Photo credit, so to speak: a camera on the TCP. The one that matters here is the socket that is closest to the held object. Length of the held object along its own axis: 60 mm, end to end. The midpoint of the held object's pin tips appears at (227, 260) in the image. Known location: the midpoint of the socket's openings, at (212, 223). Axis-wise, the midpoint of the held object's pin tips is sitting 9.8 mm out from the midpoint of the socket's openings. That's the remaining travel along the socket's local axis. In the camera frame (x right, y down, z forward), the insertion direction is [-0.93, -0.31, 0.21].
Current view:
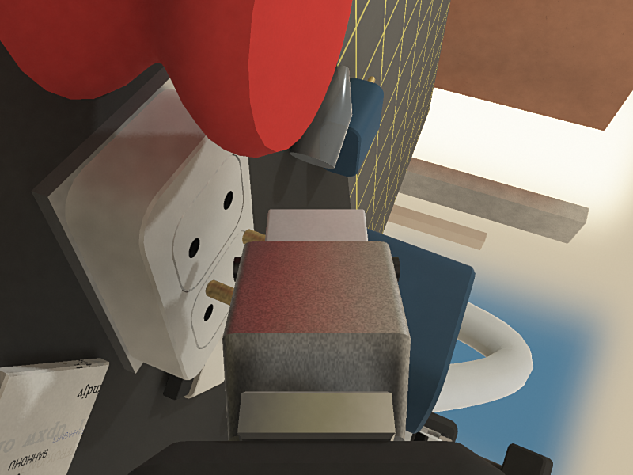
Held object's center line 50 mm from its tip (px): (409, 333)
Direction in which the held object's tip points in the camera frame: [-0.92, -0.35, 0.20]
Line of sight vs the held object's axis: 71°
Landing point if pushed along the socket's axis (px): (194, 248)
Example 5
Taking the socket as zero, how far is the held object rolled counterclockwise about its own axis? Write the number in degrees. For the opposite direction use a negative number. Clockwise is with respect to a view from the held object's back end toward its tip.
-2
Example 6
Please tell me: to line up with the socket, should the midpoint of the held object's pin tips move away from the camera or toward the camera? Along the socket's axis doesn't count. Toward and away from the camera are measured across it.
Away
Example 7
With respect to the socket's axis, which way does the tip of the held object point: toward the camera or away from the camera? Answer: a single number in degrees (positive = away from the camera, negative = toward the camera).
-1
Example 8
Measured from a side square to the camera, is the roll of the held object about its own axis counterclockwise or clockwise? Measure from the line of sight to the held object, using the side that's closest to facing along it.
Clockwise
